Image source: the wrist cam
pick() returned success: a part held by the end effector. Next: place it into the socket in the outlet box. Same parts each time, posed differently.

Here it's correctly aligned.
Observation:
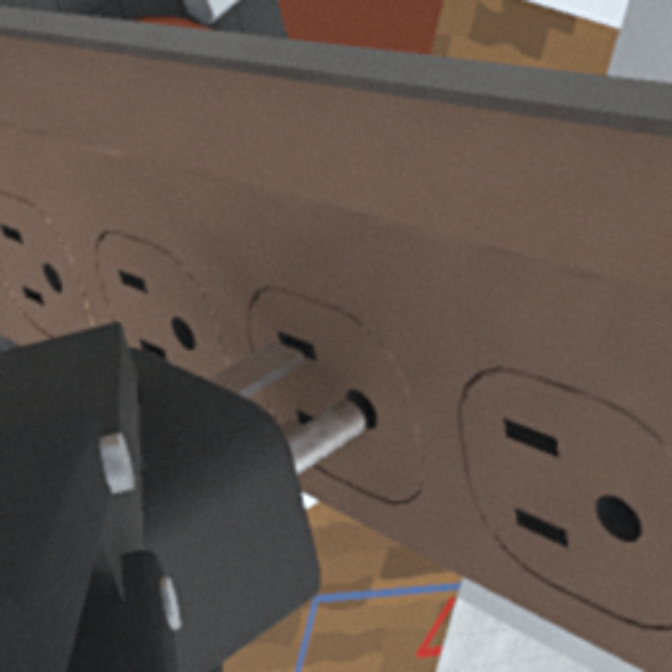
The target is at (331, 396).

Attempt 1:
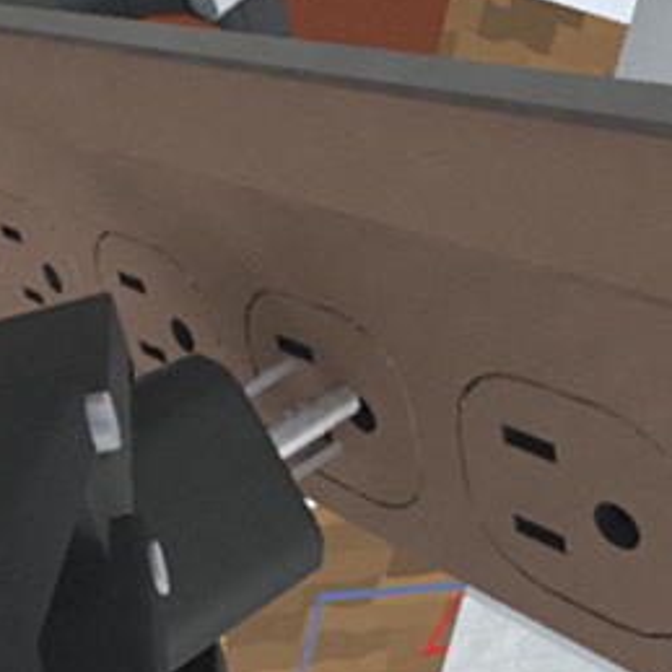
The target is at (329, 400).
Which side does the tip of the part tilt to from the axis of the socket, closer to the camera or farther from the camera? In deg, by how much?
1.0 degrees closer

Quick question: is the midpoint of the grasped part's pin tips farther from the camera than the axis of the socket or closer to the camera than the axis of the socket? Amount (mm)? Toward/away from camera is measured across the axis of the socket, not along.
0 mm

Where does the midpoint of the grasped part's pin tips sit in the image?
(327, 400)

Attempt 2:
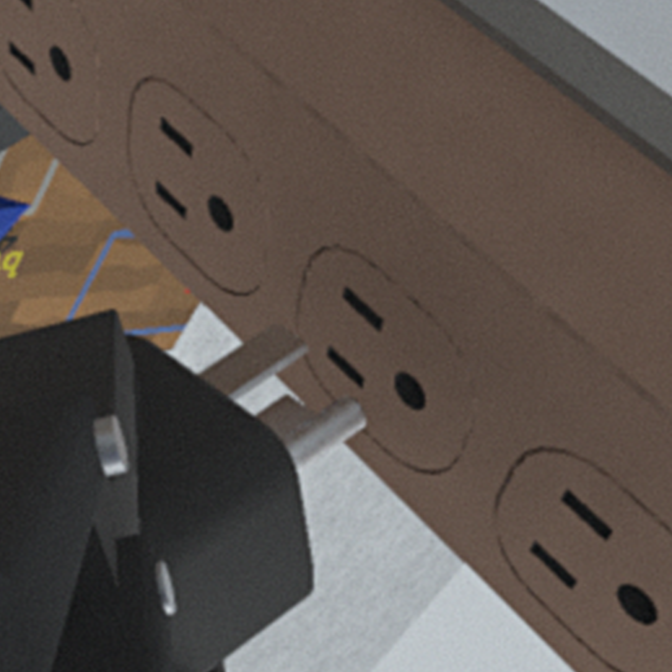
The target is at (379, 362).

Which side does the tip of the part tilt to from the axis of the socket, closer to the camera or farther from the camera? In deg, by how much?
3.4 degrees closer

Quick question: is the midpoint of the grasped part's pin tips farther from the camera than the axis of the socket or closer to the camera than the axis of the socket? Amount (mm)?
2 mm closer

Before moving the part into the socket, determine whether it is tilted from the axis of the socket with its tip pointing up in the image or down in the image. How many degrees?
1.7 degrees up

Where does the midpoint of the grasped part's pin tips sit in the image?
(324, 389)

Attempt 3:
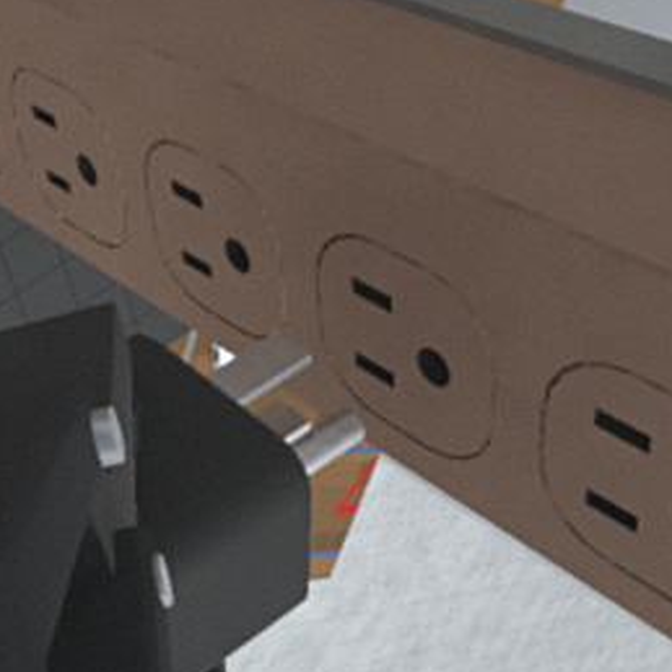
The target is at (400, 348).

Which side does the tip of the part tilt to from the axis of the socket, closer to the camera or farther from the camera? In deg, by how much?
0.4 degrees farther

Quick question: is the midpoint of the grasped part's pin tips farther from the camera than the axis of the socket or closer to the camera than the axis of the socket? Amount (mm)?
4 mm farther

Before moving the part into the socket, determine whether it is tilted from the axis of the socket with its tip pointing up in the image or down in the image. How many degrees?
0.4 degrees up

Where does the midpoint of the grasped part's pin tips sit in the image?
(322, 399)

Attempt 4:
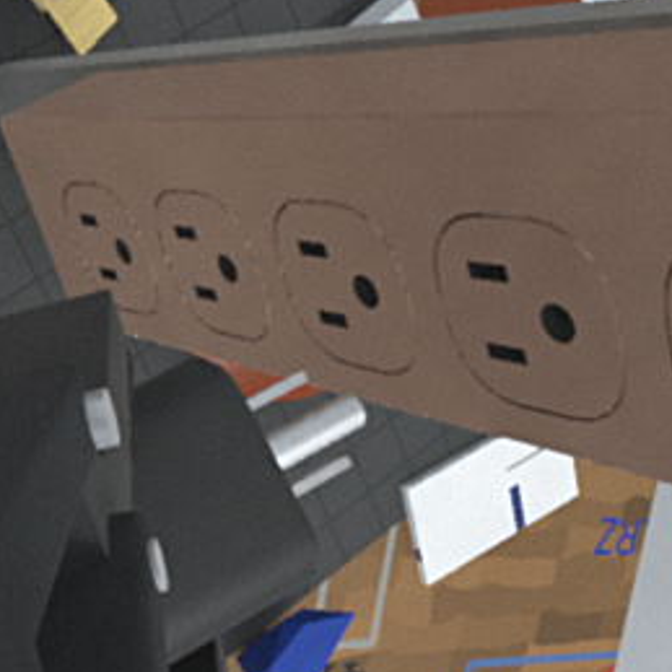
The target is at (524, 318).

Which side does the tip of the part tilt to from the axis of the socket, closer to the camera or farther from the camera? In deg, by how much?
2.1 degrees closer

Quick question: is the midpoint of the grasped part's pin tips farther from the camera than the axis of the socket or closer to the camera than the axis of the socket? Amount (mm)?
3 mm farther

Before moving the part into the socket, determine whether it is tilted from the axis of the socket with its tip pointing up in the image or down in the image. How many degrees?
2.9 degrees down

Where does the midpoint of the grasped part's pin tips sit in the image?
(335, 414)

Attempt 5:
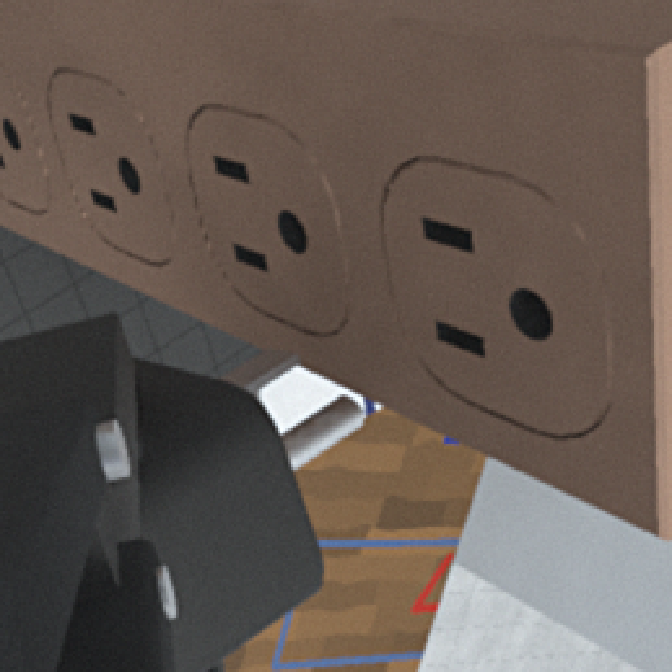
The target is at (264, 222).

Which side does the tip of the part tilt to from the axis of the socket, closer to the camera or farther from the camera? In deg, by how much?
1.5 degrees farther

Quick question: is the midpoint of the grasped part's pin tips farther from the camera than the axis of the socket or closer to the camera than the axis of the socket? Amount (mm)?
4 mm farther

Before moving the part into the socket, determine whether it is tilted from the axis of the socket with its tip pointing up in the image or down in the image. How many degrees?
2.3 degrees up

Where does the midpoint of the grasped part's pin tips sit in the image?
(324, 401)

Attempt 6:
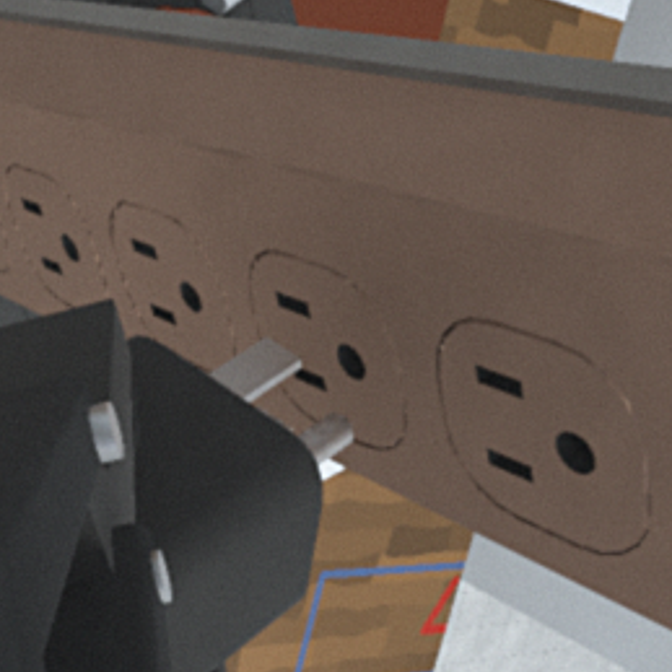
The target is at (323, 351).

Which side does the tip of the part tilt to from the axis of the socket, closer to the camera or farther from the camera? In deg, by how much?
9.0 degrees farther

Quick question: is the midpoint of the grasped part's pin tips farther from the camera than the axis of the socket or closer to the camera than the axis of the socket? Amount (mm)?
9 mm closer

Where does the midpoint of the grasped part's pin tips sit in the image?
(308, 404)

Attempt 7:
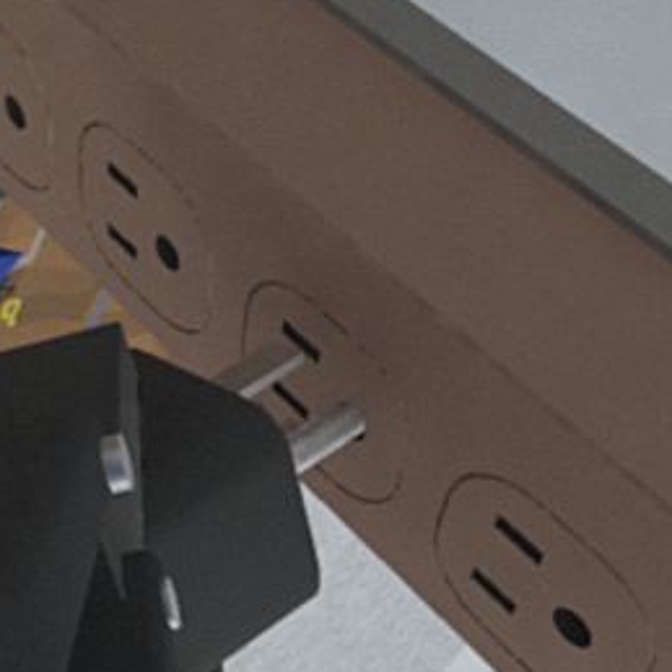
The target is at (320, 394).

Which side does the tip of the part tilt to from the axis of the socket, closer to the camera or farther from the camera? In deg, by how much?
0.0 degrees

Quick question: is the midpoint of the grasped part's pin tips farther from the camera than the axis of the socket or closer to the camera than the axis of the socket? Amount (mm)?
6 mm closer

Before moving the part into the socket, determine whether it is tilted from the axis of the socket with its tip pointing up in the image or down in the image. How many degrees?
0.0 degrees

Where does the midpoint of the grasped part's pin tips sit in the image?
(324, 400)
